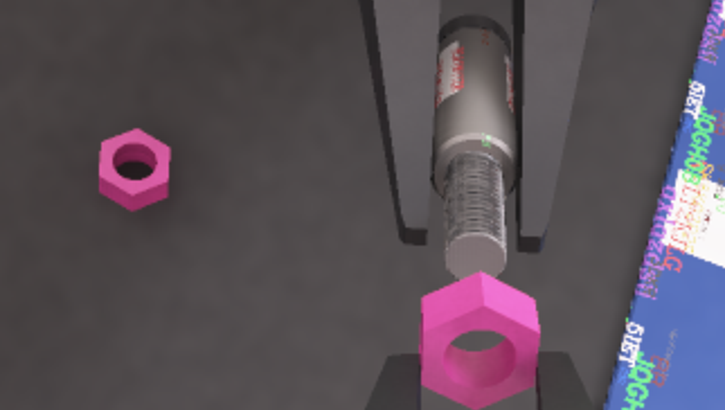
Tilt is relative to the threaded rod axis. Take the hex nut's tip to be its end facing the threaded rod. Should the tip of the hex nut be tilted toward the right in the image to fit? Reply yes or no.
yes
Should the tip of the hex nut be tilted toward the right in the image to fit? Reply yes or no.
yes
